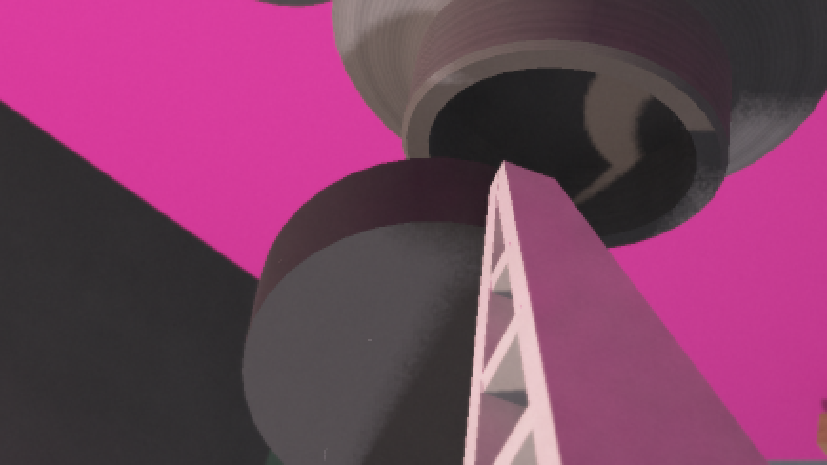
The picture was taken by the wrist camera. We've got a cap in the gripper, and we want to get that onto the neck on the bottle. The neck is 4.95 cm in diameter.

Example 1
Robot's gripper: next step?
Swing the cap's tail end 7° to the left and 24° further from the camera, pivoting on its leading end. Move the cap 15.6 mm to the right and 17.2 mm nearer to the camera. Then slide it straight on.
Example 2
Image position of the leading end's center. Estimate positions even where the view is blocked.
[431, 311]
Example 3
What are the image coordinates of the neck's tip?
[559, 160]
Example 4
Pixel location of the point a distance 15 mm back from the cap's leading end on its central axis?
[431, 369]
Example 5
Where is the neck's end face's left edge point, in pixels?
[406, 137]
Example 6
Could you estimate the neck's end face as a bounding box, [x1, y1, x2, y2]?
[407, 50, 720, 249]
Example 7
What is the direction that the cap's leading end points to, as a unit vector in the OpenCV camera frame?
[0.06, -0.55, 0.83]
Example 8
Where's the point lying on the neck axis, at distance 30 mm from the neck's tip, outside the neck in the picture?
[535, 327]
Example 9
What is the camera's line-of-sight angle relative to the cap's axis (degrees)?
35°
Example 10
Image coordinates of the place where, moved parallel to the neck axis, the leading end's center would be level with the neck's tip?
[451, 210]
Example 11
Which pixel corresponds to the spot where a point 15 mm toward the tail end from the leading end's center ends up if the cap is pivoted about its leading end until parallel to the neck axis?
[415, 395]
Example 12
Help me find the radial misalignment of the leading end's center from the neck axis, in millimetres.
23.2 mm
